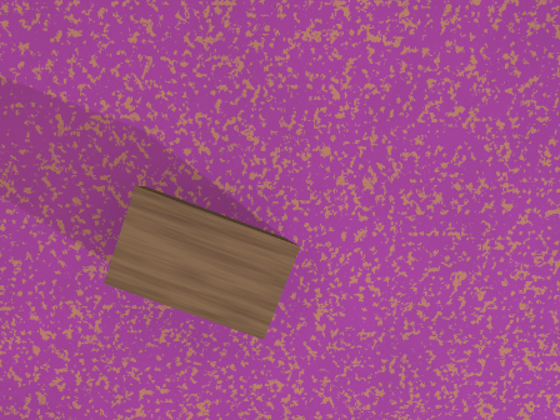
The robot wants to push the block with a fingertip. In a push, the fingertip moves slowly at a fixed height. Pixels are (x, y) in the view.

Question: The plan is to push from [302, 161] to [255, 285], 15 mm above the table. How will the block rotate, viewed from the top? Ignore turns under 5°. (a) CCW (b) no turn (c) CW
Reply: c
